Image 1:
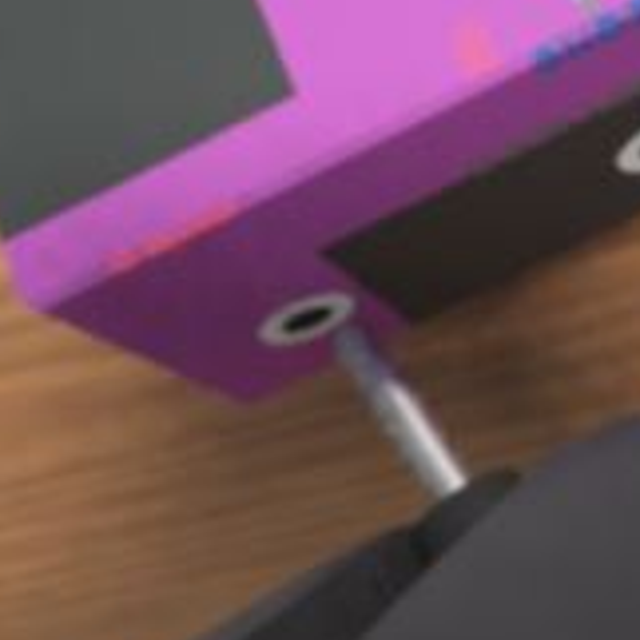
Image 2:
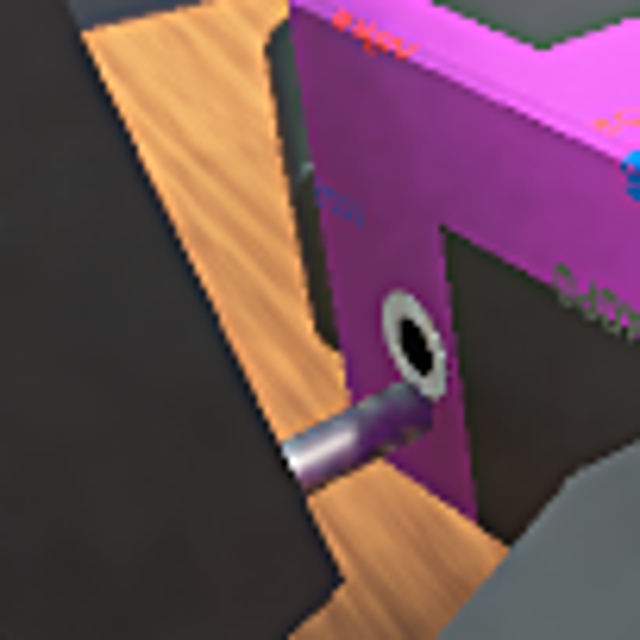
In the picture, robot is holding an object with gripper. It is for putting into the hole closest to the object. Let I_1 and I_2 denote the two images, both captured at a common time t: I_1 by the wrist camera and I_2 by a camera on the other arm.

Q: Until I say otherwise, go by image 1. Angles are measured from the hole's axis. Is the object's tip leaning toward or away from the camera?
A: It's leaning away from the camera.

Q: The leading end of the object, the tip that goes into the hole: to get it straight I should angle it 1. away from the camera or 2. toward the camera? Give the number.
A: 2

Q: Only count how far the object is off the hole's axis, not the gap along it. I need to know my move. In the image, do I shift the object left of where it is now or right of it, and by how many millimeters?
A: Left of it, 2.7 mm

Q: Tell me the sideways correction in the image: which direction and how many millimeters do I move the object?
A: Left, 2.7 mm

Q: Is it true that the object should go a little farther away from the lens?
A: No

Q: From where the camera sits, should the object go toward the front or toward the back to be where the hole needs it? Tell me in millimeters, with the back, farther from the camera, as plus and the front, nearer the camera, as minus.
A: -2.6 mm

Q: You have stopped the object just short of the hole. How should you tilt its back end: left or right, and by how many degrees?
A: Left, 10°

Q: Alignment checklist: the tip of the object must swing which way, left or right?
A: right

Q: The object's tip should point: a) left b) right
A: b
